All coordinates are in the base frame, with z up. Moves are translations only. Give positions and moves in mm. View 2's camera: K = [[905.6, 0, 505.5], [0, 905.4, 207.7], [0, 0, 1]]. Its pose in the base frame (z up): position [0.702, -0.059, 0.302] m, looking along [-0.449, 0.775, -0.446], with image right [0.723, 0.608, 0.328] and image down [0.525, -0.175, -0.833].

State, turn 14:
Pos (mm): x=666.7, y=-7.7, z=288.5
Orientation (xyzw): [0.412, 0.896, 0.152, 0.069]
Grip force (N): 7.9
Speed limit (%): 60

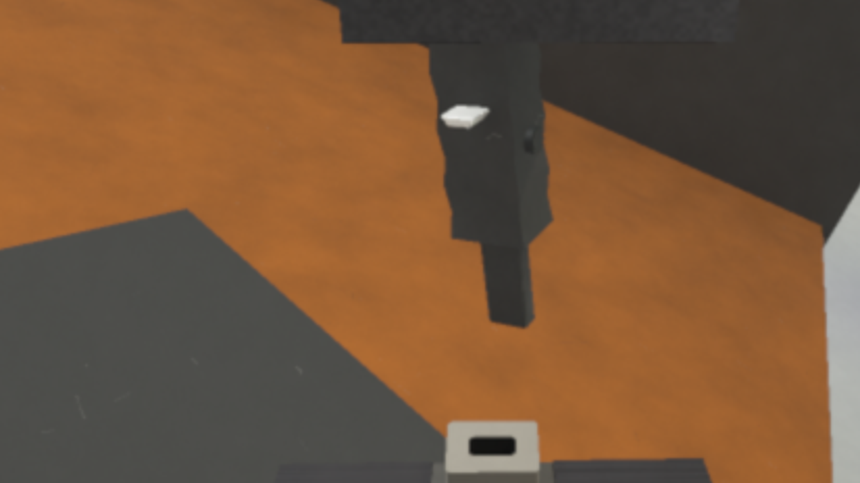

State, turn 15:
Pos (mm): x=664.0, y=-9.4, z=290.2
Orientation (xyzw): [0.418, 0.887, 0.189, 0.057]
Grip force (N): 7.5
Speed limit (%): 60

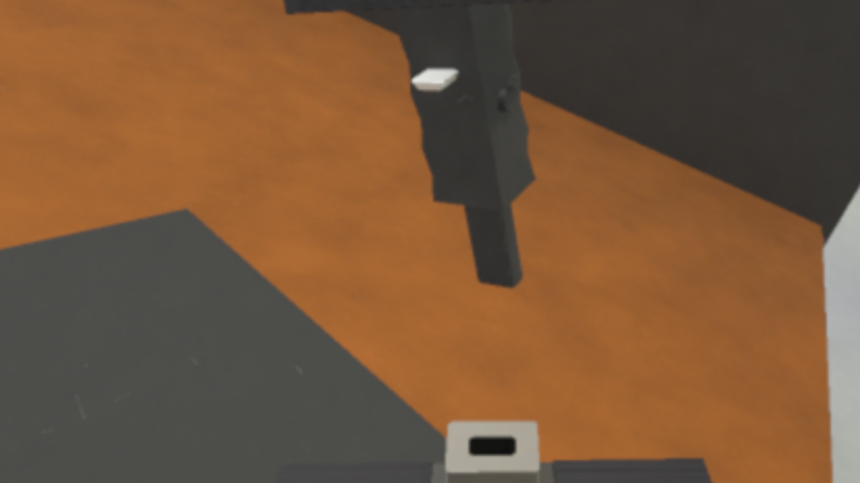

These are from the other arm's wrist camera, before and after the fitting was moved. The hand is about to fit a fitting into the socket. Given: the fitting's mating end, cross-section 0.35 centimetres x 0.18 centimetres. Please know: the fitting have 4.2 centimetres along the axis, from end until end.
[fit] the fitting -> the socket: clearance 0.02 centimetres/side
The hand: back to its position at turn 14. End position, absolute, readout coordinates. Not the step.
x=666.7, y=-7.7, z=288.5

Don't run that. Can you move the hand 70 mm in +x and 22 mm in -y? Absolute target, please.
x=734.0, y=-31.4, z=290.2
